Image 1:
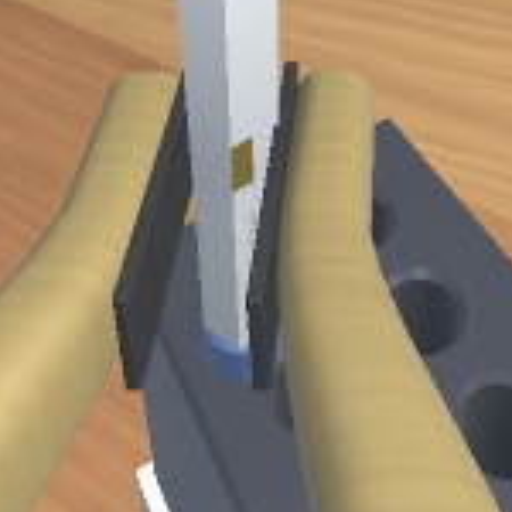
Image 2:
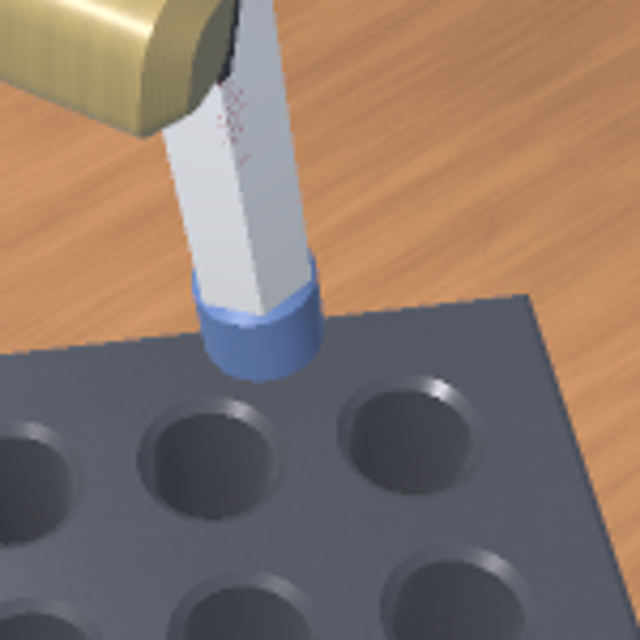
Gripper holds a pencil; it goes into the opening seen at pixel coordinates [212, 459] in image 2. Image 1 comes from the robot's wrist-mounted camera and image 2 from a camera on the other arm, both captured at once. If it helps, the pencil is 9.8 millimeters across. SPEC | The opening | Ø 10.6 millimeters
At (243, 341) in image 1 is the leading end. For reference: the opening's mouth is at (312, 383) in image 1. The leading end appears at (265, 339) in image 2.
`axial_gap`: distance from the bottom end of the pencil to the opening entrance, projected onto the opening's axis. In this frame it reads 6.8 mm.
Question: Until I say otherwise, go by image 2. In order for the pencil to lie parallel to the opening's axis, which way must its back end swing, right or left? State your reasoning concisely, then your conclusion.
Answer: Leading end at (265, 339)
20 mm back along its center line: (233, 171)
If it were straight, that would be at (282, 172)
The difference has a component of 48.7 px left
At about 14.0 px/mm, that's 48.7 / 14.0 = 3.5 mm
Its back end leans asin(3.5 / 20) = 10° that way, so its leading end points right
Answer: Right

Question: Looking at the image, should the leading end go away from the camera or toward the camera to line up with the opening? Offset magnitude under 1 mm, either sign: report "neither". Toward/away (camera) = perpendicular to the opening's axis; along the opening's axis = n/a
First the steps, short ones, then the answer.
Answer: Image 2: leading end at (265, 339), opening at (212, 459)
Image 1: leading end at (243, 341), opening at (312, 383)
Let g be the gap along the axis, d the offset away from image 2's camera, and s the offset to the right in image 2
s ≈ 3.6 mm
In image 2 it looks 10.0 mm out along the axis: 0.54 g + 0.84 d - 0.02 s = 10.0
In image 1 it looks 5.0 mm out along the axis: 0.53 g - 0.2 d + 0.82 s = 5.0
Solving: g = 6.8 mm, d = 7.7 mm
Answer: Toward

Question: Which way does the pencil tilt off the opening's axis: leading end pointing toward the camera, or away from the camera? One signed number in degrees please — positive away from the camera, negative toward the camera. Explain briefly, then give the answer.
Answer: If it were straight, the pencil would be seen about 37° from end-on
It's seen about 38° from end-on
Its back end leans 38 - 37 = 1° away from the camera, so its leading end points toward the camera
Answer: -1
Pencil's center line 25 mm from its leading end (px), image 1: (239, 229)
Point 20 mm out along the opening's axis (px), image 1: (308, 272)
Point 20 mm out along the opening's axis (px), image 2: (220, 311)
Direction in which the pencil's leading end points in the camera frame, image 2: [0.18, 0.54, 0.82]
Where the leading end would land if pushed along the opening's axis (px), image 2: (260, 387)
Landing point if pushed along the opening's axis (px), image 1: (246, 377)
